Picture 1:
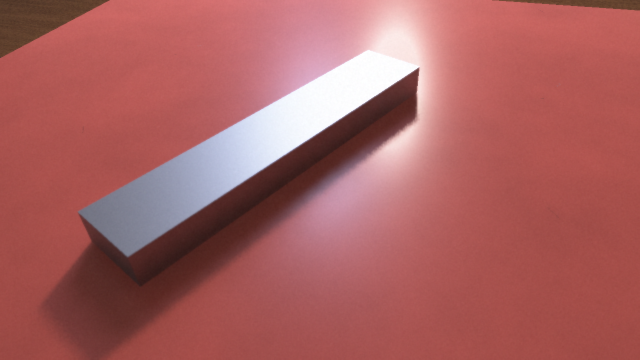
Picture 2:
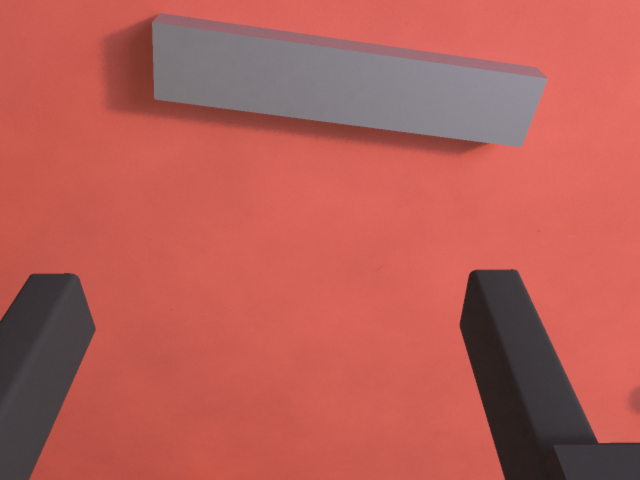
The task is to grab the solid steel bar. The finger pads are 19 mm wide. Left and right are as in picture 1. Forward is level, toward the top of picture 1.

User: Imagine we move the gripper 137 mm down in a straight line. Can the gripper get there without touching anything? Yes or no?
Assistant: Yes
